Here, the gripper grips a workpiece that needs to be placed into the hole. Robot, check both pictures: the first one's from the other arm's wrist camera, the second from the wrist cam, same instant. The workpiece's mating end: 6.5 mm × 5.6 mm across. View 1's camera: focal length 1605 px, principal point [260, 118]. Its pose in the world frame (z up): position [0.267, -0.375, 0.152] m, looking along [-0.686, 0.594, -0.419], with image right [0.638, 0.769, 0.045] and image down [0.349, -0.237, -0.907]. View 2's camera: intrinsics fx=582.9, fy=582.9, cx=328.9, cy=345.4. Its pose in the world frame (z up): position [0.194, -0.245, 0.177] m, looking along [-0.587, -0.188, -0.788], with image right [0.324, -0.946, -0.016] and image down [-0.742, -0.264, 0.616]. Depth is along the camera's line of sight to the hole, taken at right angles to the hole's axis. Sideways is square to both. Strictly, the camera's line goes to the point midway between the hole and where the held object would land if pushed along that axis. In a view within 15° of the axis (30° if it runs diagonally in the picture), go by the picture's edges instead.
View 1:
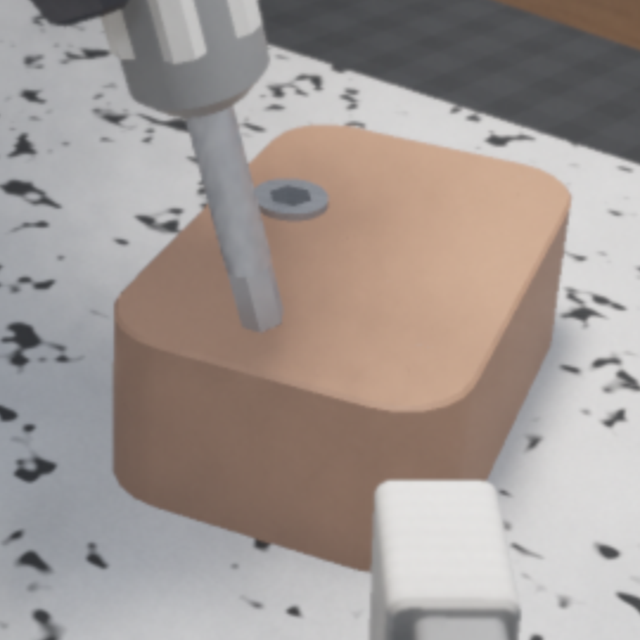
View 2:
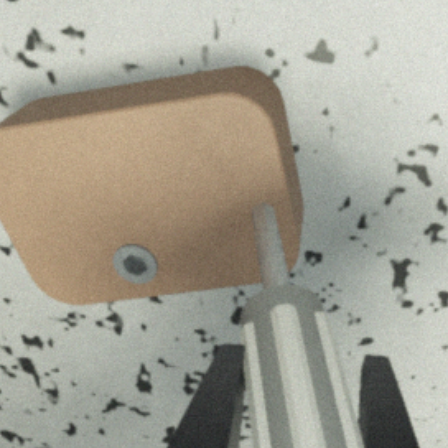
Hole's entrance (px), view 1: [290, 195]
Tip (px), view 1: [263, 320]
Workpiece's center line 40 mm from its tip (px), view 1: [199, 73]
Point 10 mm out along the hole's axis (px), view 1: [293, 141]
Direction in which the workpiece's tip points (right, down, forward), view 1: [0.21, 0.85, 0.48]
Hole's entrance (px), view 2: [135, 265]
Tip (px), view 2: [262, 211]
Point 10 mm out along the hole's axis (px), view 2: [124, 283]
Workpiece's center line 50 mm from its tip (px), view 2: [288, 348]
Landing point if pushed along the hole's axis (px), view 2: [263, 207]
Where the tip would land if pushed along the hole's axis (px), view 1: [262, 334]
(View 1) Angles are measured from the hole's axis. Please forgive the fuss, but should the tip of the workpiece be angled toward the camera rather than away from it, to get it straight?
Yes
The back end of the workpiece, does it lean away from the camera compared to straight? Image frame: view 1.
No
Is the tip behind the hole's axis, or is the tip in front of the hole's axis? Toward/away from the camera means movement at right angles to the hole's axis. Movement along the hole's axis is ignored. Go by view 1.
In front
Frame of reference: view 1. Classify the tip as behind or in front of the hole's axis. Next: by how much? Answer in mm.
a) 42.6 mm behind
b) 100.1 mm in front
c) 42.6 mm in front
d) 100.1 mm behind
c
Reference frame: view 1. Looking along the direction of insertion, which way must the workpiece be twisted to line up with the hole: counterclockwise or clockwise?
counterclockwise
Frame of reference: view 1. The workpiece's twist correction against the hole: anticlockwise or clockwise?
The twist correction is anticlockwise.
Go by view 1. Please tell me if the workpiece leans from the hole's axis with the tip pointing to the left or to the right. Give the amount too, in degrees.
Right, 14 deg
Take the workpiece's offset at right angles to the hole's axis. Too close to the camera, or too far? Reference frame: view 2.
Too close.
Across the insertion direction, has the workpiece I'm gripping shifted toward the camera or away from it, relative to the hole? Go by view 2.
It has shifted toward the camera.
